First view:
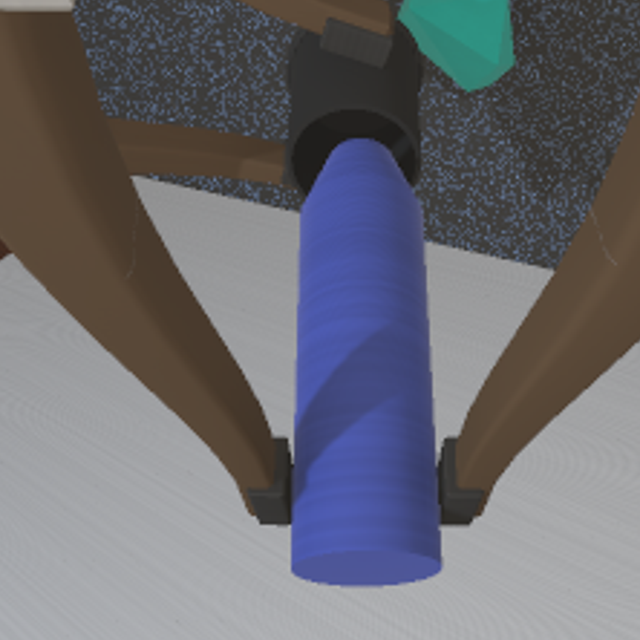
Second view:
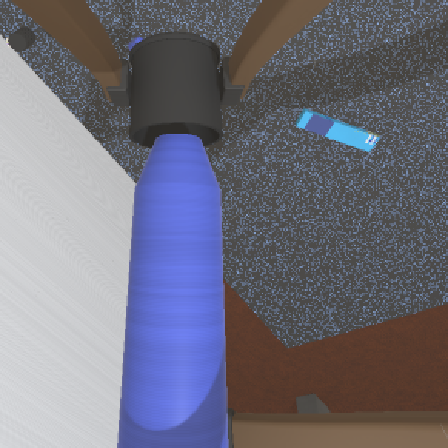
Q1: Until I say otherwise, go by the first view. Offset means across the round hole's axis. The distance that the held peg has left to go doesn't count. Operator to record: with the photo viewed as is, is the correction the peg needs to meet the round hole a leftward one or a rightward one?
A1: Leftward

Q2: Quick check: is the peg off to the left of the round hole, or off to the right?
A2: It's off to the right.

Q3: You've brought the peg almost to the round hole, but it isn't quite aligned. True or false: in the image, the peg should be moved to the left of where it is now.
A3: True

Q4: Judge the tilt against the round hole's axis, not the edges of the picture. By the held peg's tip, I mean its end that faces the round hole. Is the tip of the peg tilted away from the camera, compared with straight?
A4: No

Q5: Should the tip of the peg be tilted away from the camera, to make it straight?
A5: Yes
